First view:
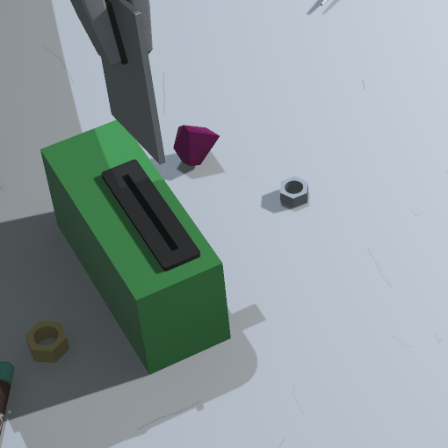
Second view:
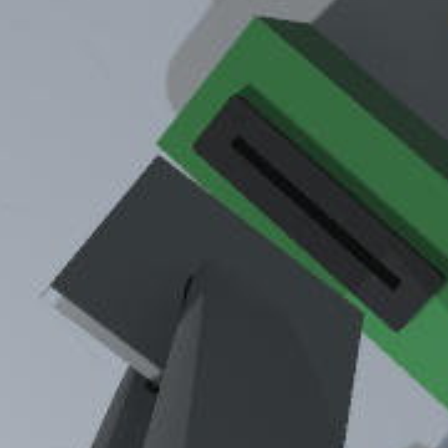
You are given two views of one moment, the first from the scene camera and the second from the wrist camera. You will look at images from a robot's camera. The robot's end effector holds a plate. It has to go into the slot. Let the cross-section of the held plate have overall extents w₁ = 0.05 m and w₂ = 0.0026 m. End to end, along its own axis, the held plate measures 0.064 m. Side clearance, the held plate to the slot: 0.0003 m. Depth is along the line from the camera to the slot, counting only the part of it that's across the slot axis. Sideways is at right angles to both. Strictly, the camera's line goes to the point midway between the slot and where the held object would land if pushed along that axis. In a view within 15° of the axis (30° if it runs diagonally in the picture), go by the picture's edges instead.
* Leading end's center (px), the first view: [137, 138]
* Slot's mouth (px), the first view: [149, 211]
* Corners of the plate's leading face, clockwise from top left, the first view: [111, 114], [117, 112], [165, 162], [159, 164]
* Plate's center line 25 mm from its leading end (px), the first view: [128, 83]
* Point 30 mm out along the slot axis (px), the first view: [141, 161]
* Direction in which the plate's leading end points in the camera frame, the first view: [0.08, 0.83, 0.55]
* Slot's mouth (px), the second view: [314, 211]
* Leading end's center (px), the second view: [258, 238]
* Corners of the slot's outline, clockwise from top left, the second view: [237, 134], [402, 281], [393, 291], [229, 144]
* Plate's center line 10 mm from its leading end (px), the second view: [249, 257]
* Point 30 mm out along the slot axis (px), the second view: [277, 229]
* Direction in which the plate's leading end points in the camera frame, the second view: [0.17, -0.30, 0.94]
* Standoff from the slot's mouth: 43.4 mm
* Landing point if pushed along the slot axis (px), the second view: [313, 211]
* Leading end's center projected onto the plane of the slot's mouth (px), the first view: [149, 211]

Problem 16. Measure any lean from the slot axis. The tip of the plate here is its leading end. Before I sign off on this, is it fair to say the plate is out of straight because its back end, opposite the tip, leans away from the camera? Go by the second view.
No

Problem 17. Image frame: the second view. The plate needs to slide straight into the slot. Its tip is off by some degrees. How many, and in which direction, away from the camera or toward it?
1.8 degrees, away from the camera.

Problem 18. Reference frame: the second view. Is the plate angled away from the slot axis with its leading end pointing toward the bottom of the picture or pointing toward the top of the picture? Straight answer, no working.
Up

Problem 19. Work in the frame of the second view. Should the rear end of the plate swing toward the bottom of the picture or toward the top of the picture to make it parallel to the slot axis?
Up
